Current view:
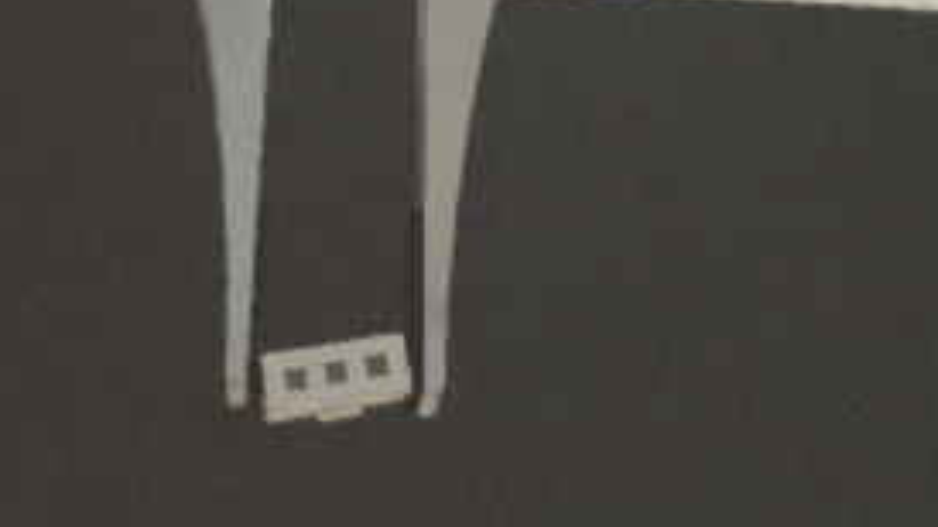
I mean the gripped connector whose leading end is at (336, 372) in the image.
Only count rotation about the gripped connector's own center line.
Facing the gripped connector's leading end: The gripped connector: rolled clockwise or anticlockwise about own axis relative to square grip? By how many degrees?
12° anticlockwise
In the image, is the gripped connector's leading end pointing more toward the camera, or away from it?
Toward
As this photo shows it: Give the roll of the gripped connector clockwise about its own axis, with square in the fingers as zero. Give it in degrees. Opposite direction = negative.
-12
